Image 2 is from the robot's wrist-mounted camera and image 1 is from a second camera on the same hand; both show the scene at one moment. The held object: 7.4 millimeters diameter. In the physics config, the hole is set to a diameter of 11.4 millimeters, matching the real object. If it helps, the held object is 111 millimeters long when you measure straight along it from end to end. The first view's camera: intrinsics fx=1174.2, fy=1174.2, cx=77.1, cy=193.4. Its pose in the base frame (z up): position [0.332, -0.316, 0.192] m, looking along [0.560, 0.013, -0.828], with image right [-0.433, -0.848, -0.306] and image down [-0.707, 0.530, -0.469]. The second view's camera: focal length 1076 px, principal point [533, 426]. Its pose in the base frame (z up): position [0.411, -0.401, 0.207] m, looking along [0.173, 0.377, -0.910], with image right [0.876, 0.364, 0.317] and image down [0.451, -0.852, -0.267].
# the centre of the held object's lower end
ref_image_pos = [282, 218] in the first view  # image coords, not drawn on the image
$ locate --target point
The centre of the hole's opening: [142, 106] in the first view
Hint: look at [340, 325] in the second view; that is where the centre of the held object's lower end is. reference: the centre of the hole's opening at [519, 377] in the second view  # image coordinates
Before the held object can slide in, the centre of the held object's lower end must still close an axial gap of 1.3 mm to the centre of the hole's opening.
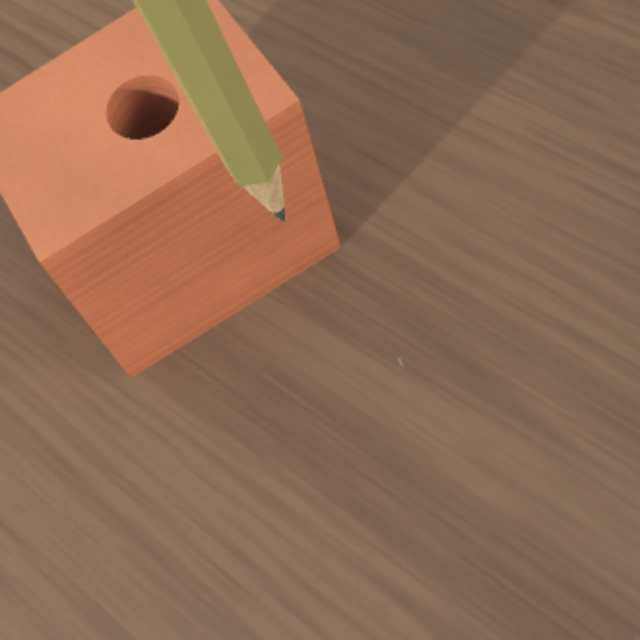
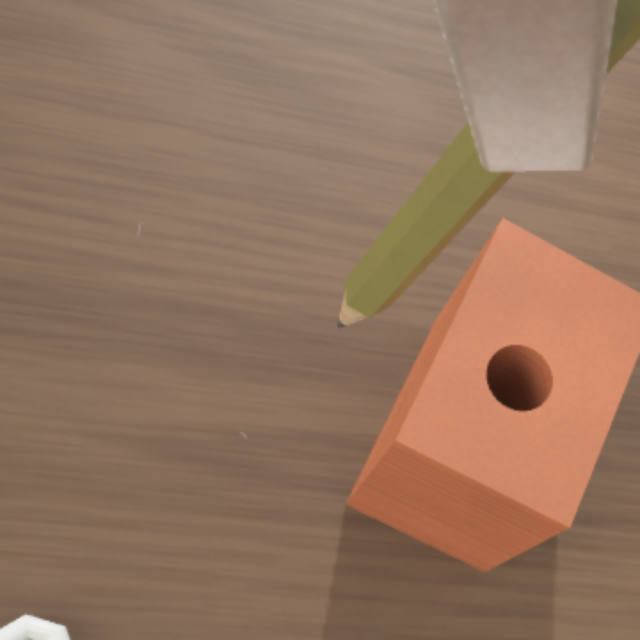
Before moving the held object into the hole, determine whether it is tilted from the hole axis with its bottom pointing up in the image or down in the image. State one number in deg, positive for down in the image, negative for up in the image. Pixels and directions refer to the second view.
0
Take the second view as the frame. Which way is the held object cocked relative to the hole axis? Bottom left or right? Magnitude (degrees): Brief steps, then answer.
Bottom at [340, 325]
50 mm back along its center line: [464, 180]
If it were straight, that would be at [408, 168]
The difference has a component of 57.4 px right
At about 8.74 px/mm, that's 57.4 / 8.74 = 6.6 mm
Its upper end leans asin(6.6 / 50) = 8° that way, so its bottom points left
=> 8 degrees left
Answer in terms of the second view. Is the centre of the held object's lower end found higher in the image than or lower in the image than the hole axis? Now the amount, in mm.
4.9 mm higher
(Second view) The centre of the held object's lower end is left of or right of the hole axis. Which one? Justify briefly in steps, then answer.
Bottom at [340, 325], hole at [519, 377]
Gap along the axis ≈ 1.3 mm
Pushed straight in, it lands at [338, 328]
Its miss has a component of 182.9 px left
Scale that way ≈ 6.19 px/mm
Offset = 182.9 / 6.19 = 29.5 mm
=> left
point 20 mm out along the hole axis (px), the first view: [103, 28]
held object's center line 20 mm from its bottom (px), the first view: [239, 135]
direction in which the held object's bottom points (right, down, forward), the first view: [0.40, 0.53, 0.75]
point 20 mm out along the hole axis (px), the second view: [561, 335]
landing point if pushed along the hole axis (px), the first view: [284, 222]
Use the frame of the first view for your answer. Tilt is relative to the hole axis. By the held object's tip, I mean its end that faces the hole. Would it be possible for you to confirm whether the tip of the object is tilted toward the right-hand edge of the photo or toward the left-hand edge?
It is tilted toward the right-hand edge.
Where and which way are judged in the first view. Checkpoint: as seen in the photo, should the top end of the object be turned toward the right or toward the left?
right
